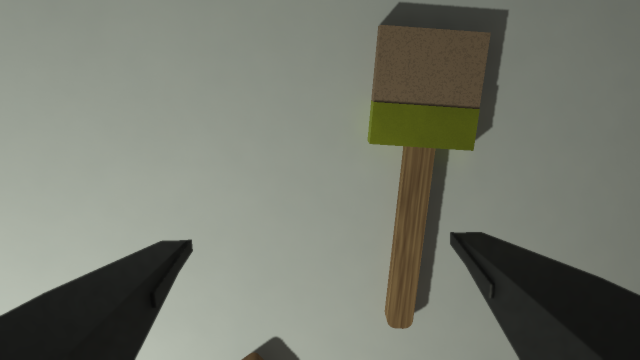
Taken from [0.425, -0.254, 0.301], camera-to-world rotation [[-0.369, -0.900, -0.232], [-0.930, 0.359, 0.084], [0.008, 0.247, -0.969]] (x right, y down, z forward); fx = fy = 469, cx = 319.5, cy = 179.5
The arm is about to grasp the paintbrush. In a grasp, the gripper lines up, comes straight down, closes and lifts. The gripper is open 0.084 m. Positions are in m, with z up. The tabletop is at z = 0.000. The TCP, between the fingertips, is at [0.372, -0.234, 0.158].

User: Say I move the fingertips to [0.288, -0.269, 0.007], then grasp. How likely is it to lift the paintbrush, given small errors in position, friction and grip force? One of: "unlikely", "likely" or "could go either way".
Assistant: likely

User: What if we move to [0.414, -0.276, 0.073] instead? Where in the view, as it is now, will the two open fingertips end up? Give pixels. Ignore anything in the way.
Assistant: [280, 67] and [458, 62]

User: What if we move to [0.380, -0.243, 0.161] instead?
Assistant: [204, 216] and [471, 209]

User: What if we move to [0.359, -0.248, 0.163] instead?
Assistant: [244, 271] and [506, 264]

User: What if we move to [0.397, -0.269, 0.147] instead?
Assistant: [262, 128] and [516, 121]

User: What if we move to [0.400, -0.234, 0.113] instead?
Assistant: [190, 141] and [397, 135]

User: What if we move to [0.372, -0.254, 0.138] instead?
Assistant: [257, 205] and [488, 198]

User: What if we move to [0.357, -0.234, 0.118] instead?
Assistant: [232, 239] and [434, 233]

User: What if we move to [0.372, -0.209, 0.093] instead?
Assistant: [180, 210] and [360, 205]
